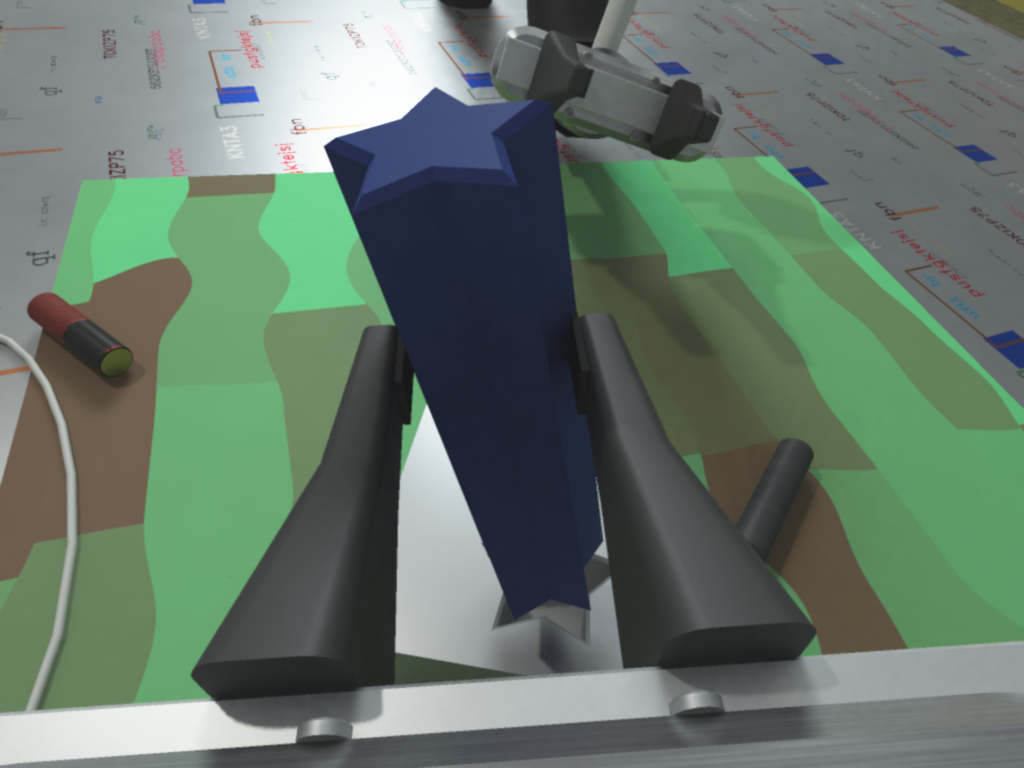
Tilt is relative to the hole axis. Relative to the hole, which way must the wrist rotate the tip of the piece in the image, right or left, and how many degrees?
Left, 7.9 degrees
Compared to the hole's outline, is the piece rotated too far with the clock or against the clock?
against
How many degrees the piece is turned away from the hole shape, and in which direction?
13.7° counterclockwise
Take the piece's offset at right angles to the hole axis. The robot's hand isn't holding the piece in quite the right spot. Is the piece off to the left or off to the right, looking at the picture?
It's off to the left.
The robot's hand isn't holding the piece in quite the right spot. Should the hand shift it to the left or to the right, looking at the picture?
It should shift it to the right.
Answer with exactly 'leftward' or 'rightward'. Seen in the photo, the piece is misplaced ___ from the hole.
leftward
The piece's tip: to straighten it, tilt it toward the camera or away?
Toward, by 2.5°.
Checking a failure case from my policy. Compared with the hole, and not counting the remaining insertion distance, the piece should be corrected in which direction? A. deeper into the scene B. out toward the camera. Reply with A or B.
A
